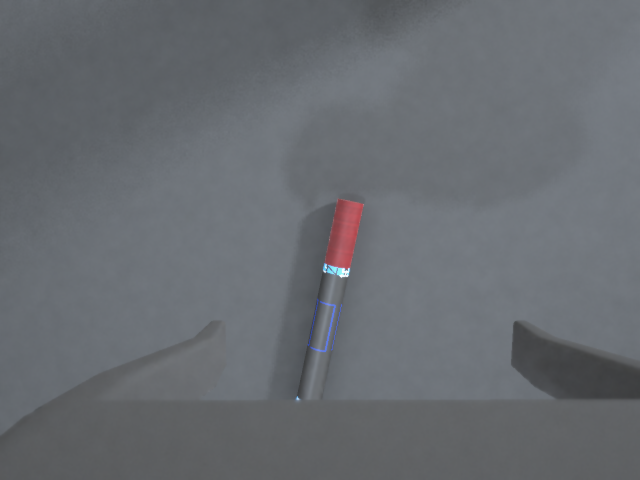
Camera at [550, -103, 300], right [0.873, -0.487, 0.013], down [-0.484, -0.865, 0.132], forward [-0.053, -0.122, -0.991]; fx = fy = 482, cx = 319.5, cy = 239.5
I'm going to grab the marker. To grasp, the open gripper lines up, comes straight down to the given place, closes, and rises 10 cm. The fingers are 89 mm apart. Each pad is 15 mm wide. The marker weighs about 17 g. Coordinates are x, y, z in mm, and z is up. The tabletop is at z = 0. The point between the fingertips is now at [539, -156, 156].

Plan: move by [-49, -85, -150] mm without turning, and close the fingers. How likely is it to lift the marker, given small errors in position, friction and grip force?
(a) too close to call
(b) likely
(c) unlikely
b

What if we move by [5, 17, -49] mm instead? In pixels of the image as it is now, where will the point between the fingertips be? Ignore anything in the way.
[345, 261]

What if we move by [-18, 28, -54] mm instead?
[284, 263]

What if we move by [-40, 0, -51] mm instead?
[272, 347]

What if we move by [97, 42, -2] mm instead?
[592, 66]
